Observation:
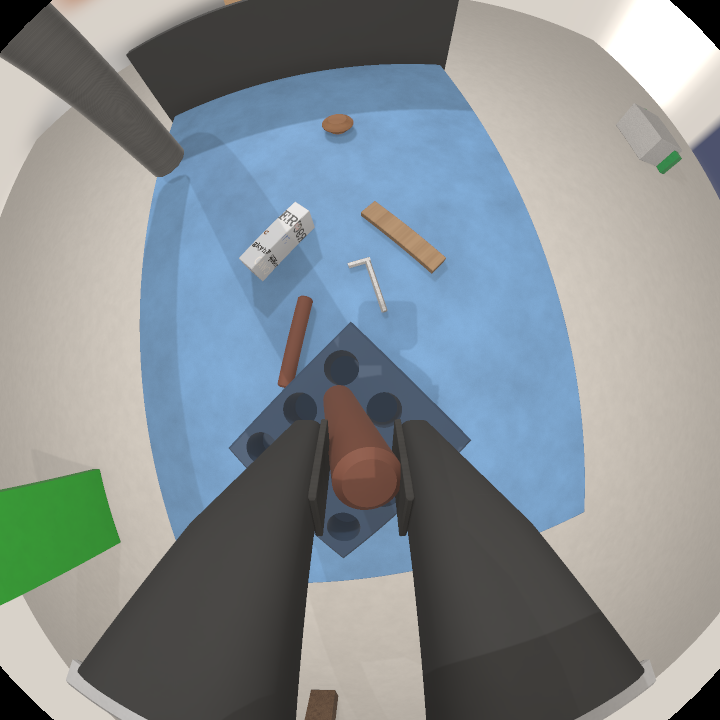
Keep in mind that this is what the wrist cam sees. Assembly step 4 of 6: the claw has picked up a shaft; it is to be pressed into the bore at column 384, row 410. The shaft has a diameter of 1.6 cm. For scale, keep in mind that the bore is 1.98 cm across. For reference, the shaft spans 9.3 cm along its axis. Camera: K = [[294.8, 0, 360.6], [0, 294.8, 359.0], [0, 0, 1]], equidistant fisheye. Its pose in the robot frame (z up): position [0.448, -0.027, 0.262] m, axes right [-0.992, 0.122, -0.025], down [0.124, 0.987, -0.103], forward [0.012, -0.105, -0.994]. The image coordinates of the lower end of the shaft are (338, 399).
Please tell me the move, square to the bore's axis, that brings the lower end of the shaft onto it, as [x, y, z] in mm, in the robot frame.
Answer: [-23.3, 9.0, 0.0]
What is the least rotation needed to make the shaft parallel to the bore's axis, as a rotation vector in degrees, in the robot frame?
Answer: [11, 9, 0]
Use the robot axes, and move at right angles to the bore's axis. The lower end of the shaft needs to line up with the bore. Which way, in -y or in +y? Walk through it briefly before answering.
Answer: Move right ≈ 24.2 mm, along [-0.99, 0.12, 0.00]
Move down in the image ≈ 6.0 mm, along [0.12, 0.99, 0.00]
y: 24.2 × 0.12 + 6.0 × 0.99 = 8.8 mm
So: +y
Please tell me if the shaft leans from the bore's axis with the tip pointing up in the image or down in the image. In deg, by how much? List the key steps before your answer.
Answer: Tip at (338, 399)
50 mm back along its center line: (348, 427)
If it were straight, that would be at (324, 404)
The difference has a component of 23.2 px down in the image
At about 2.83 px/mm, that's 23.2 / 2.83 = 8.2 mm
Its tail end leans asin(8.2 / 50) = 9° that way, so its tip points up in the image
So: Up, 9 deg
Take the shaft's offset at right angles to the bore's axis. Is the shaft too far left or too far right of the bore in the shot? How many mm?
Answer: Left, 24.2 mm
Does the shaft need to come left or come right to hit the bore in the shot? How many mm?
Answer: Right, 24.2 mm
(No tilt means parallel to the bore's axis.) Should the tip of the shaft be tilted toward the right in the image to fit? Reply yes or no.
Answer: yes
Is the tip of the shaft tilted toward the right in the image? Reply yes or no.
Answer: no
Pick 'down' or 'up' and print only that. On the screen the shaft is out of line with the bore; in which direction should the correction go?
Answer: down
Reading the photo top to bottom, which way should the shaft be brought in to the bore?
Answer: Toward the bottom
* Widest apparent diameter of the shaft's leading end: 23 px
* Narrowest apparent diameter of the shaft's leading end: 22 px
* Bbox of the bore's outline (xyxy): [366, 392, 402, 427]
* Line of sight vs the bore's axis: 5 deg
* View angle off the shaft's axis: 12 deg
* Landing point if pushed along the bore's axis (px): (340, 399)
